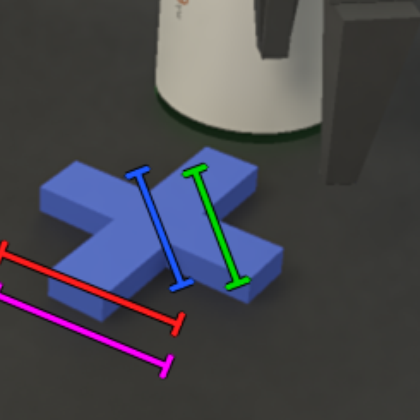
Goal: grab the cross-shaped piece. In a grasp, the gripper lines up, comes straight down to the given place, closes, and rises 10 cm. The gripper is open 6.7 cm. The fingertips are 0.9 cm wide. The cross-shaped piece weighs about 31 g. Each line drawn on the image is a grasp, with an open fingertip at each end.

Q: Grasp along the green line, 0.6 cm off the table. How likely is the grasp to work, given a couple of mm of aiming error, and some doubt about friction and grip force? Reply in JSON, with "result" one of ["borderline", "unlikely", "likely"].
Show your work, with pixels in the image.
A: Open fingertips: (194, 170) and (237, 283)
Way in: a finger hits the cross-shaped piece at (206, 161).
Answer: {"result": "unlikely"}
